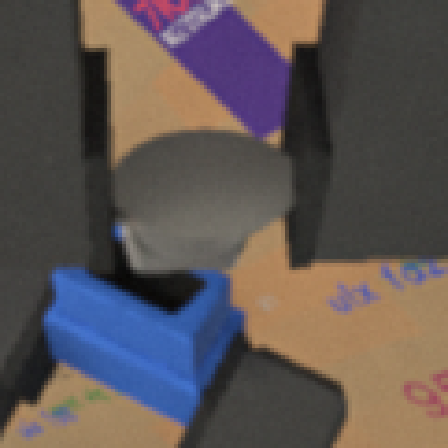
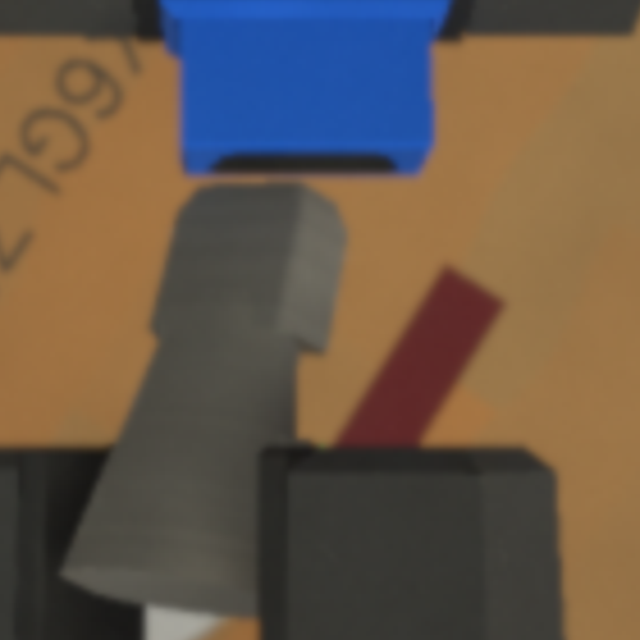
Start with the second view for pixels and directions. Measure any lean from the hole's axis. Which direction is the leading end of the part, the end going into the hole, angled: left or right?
right
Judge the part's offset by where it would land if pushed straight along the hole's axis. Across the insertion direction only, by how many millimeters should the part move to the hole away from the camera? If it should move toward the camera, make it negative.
-4.0 mm
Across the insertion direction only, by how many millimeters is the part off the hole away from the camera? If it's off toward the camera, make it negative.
+4.0 mm
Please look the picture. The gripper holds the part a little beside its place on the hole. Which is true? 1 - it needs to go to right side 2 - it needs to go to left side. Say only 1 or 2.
1
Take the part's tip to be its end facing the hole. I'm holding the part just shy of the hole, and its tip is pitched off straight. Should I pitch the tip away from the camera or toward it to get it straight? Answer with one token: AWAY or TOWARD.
TOWARD
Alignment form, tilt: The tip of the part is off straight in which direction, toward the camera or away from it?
The tip is off straight by 12.3° away from the camera.
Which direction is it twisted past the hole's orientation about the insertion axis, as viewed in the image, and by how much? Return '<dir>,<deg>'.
counterclockwise,30.7
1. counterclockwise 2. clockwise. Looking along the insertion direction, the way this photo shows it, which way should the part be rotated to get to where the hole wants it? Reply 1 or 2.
2
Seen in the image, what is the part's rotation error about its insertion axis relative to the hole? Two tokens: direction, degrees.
anticlockwise 30.7
